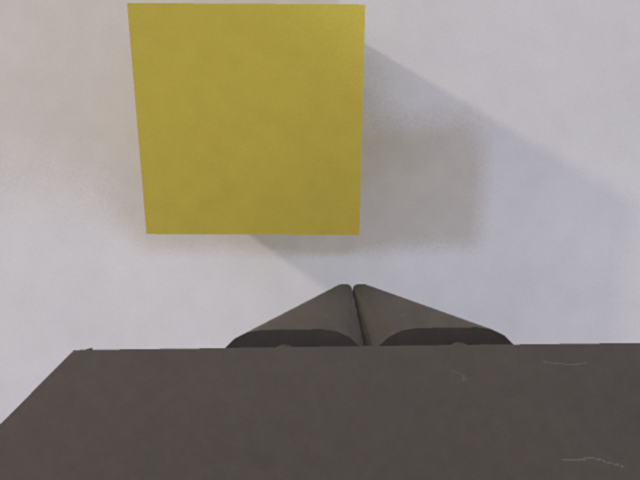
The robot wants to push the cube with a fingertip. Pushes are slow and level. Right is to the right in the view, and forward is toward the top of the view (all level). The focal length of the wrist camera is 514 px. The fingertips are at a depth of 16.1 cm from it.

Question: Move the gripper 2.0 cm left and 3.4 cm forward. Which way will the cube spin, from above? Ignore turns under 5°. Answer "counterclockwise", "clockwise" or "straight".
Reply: straight

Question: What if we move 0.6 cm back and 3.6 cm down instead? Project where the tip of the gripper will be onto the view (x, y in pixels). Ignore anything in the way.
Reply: [345, 279]
